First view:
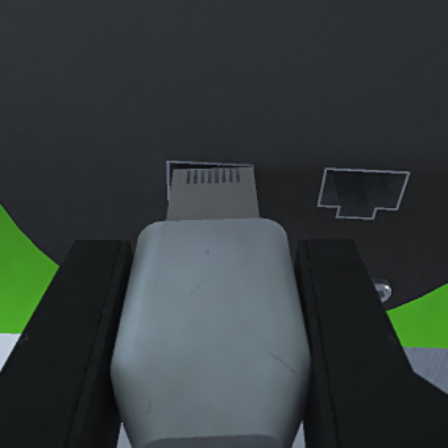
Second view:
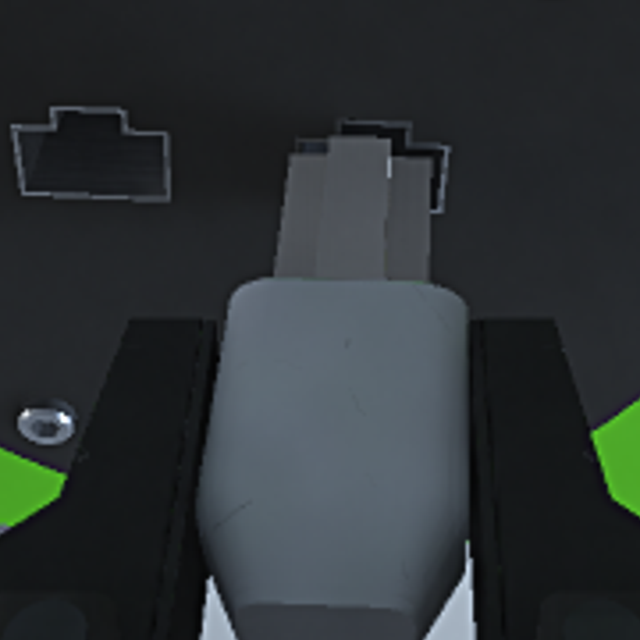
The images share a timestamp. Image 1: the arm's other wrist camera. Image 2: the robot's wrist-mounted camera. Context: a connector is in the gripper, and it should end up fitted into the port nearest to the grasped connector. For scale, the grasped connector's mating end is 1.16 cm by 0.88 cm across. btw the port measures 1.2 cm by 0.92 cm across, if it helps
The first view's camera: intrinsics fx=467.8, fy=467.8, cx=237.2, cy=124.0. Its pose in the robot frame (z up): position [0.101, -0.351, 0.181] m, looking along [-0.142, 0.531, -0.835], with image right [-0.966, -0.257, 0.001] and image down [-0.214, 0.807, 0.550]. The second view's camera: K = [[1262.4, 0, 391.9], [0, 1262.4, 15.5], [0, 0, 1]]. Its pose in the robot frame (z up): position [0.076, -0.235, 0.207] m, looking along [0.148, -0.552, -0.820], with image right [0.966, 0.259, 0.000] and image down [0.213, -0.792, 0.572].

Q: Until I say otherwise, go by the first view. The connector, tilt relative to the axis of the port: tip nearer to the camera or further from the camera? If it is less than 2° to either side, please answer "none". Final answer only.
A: further
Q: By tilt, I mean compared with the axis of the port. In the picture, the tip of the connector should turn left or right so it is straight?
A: right
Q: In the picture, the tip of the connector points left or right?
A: left
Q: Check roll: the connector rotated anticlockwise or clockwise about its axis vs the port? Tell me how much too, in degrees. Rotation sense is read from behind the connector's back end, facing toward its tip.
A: anticlockwise, 3°
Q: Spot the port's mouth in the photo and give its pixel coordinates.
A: (209, 182)
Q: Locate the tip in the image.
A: (213, 185)
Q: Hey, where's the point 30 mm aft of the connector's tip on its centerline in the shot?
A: (212, 375)
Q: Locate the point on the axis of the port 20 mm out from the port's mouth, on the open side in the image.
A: (200, 296)
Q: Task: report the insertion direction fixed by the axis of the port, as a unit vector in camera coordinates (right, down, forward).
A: [0.00, -0.55, 0.84]
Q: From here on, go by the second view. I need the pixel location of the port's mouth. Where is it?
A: (370, 176)
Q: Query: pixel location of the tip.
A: (361, 181)
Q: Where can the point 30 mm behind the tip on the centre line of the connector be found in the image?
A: (334, 519)
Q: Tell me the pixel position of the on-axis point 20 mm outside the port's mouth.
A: (366, 365)
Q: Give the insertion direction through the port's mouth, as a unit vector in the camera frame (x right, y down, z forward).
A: [0.00, -0.57, 0.82]
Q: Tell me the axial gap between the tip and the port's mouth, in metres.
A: 0.0007 m
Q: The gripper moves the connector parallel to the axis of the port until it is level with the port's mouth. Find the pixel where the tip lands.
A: (362, 175)
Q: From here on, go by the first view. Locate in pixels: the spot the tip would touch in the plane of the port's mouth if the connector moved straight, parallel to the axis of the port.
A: (214, 183)
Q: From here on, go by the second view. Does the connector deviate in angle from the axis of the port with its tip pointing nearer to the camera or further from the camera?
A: nearer
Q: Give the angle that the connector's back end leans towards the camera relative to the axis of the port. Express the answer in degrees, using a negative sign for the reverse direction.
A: -5
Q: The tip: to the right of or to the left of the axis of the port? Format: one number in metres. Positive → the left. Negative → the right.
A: 0.0007
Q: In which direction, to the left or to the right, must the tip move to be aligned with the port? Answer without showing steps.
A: right
